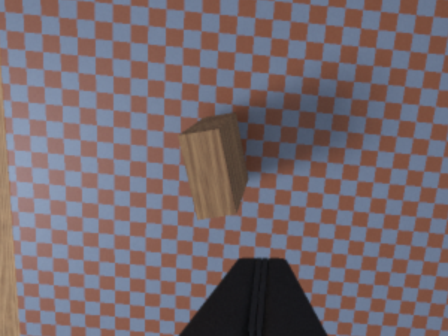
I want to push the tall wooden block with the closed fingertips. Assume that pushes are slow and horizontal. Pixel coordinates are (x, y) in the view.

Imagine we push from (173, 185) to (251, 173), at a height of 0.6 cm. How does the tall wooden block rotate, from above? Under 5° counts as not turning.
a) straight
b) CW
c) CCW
c
